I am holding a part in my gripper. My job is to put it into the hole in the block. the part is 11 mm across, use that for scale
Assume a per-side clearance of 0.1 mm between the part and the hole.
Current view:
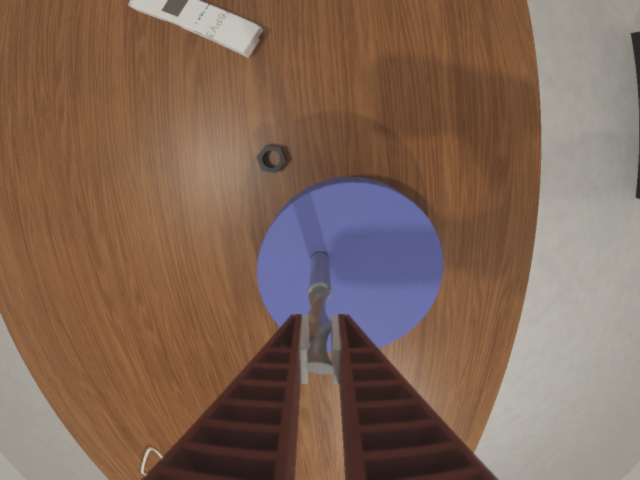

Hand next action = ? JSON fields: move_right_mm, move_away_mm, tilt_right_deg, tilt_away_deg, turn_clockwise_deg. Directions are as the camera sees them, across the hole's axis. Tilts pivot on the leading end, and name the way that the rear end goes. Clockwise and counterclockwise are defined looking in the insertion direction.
{"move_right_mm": -0.1, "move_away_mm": 0.0, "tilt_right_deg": 0, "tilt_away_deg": 0, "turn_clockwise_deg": 0}
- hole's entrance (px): (319, 260)
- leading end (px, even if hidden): (320, 260)
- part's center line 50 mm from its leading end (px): (320, 301)
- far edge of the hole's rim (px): (319, 268)
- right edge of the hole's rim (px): (329, 260)
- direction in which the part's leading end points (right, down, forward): [0.00, -0.31, 0.95]
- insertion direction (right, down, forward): [0.00, -0.31, 0.95]
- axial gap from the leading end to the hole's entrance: 0.2 mm
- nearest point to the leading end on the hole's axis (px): (319, 260)
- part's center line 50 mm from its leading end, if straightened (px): (320, 301)
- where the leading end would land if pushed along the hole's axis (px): (320, 260)
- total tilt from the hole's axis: 0 deg
